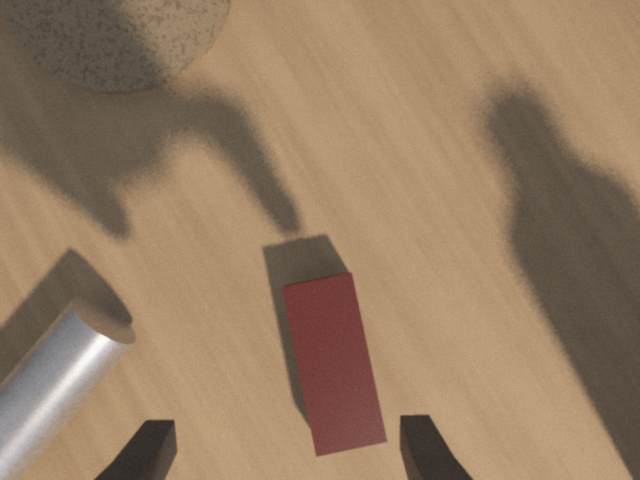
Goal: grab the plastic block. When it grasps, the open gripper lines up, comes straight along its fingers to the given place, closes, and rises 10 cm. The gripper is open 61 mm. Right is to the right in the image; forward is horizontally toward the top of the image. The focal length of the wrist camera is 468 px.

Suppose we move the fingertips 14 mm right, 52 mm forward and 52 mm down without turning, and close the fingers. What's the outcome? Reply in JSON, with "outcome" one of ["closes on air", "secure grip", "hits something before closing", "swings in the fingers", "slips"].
{"outcome": "closes on air"}
